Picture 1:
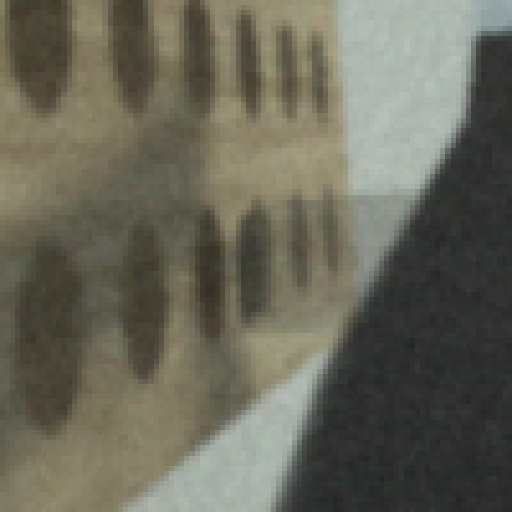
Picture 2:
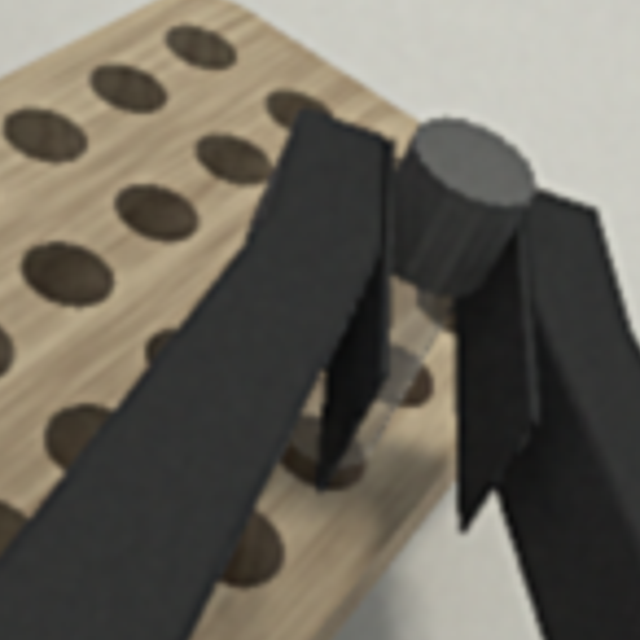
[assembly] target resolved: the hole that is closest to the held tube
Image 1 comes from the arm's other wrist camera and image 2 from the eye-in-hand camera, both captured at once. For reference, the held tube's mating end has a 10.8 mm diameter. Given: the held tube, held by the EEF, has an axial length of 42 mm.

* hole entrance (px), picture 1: (211, 275)
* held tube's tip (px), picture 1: (247, 270)
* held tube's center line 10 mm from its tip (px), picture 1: (363, 260)
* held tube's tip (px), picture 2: (327, 434)
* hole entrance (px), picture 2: (319, 451)
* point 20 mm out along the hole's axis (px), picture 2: (381, 332)
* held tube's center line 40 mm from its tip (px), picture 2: (467, 175)
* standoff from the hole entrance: 3.1 mm
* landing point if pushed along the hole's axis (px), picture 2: (318, 451)
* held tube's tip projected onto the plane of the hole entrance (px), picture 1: (211, 273)

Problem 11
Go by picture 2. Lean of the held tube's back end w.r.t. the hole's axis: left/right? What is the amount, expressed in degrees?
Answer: right, 0.9 deg
